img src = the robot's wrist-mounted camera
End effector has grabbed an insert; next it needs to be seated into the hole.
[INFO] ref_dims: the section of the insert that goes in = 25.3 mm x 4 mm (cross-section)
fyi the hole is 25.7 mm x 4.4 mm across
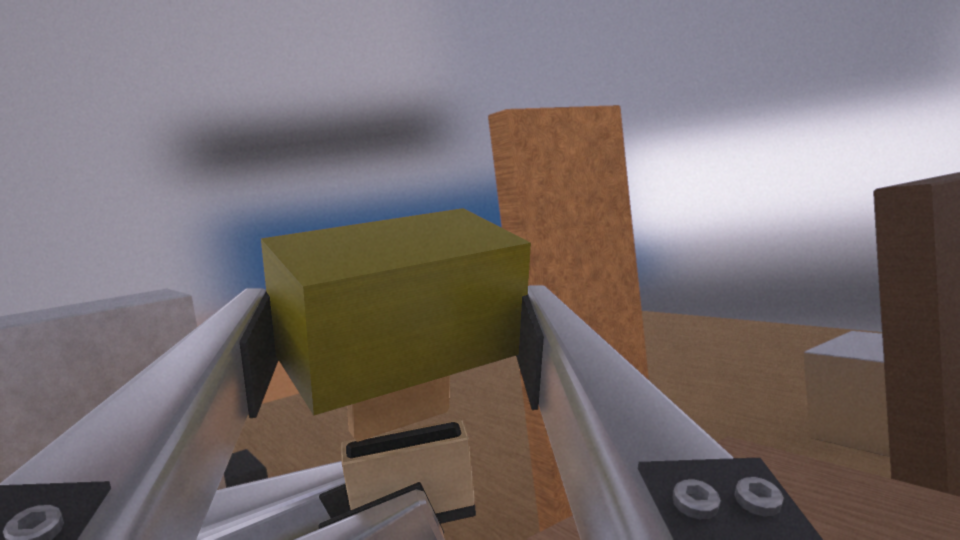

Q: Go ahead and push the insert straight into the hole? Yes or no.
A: No. Swing the insert's tail end 6 deg left, pivoting on its tip. Roll it 19 deg clockwise, as seen from its tail end. Move the insert 2 mm toward the camera. Then push it straight in.

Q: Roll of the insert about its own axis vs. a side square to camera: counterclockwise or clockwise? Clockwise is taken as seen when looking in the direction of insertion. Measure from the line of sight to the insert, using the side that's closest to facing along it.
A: Counterclockwise

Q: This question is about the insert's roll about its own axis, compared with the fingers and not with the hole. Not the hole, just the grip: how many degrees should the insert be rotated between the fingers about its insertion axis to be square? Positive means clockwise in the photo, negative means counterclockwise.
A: 27°

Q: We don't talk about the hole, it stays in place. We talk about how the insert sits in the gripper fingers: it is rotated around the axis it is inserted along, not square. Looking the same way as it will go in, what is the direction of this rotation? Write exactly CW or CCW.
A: CCW
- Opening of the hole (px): [404, 439]
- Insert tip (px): [400, 422]
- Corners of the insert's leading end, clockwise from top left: [350, 433], [440, 404], [447, 412], [356, 442]
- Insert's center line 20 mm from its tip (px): [399, 349]
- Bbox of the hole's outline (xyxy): [350, 424, 457, 456]
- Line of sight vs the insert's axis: 54 deg
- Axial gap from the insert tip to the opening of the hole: 3 mm
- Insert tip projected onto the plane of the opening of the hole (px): [402, 433]
